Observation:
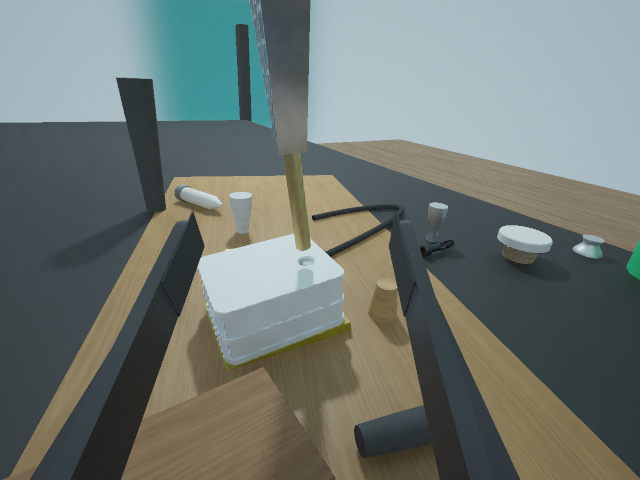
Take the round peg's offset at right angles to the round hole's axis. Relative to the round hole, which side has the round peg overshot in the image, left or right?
Left
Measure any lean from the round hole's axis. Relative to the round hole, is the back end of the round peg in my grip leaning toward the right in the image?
No
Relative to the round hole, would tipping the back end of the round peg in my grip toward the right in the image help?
Yes
